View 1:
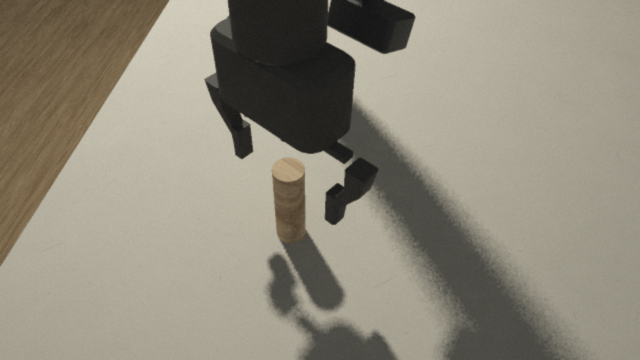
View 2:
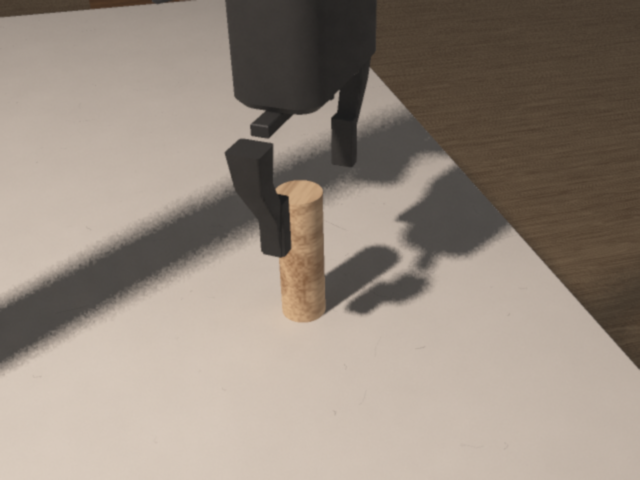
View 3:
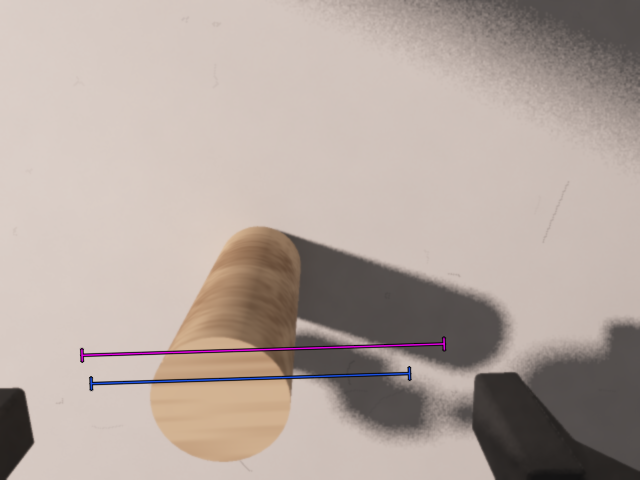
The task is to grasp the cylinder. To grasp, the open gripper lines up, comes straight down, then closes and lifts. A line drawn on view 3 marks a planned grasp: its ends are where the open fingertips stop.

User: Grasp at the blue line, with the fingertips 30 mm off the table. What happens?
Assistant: The fingers miss it, and close on air.
